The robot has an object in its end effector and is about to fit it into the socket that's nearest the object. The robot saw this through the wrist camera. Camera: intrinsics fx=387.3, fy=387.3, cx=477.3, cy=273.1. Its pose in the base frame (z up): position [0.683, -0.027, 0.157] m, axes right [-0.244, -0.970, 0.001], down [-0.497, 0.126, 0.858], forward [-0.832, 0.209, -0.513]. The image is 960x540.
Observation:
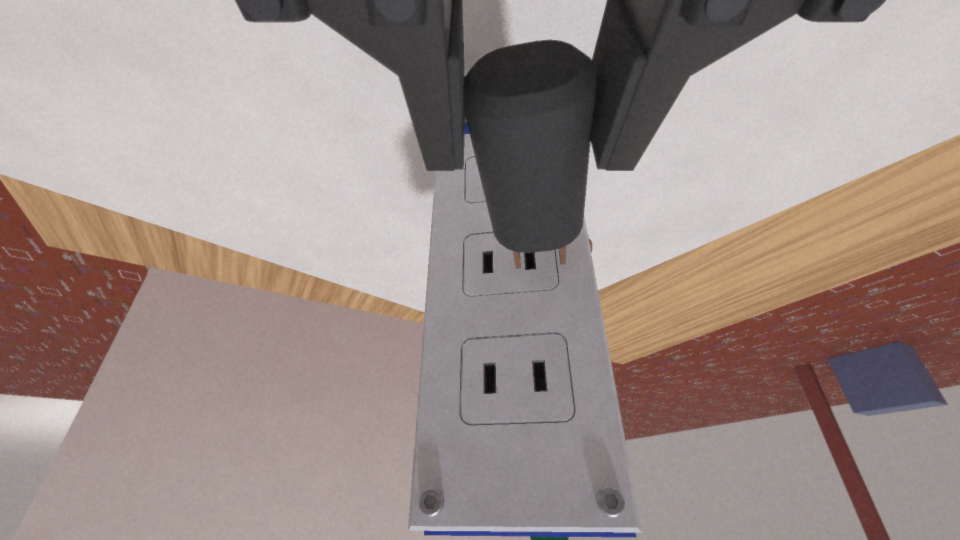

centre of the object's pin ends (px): (539, 258)
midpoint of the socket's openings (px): (508, 260)
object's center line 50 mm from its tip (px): (528, 114)
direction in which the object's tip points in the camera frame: [0.18, 0.49, 0.85]
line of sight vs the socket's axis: 33°
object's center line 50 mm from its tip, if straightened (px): (531, 110)
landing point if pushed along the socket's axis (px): (539, 261)
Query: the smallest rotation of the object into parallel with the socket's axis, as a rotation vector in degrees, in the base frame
[0, 1, -1]
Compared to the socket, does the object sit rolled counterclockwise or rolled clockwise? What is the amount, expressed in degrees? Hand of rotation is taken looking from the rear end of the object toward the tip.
0°
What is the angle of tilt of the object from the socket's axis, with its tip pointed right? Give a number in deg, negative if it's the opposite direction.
1
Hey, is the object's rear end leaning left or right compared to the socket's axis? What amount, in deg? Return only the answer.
left, 1°
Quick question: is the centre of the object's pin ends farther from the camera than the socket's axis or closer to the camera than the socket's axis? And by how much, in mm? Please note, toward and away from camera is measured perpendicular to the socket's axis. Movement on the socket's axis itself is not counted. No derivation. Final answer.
closer, 1.7 mm
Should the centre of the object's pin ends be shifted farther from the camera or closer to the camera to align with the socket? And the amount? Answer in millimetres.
farther, 1.7 mm
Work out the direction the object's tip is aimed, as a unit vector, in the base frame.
[-1.00, 0.07, -0.02]
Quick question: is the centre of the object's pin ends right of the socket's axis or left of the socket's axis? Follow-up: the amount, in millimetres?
right, 9.2 mm
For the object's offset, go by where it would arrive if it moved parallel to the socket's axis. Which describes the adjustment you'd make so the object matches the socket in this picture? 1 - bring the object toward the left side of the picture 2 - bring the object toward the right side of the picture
1
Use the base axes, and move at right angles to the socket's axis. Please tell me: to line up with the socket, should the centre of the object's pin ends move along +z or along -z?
-z
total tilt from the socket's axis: 1°
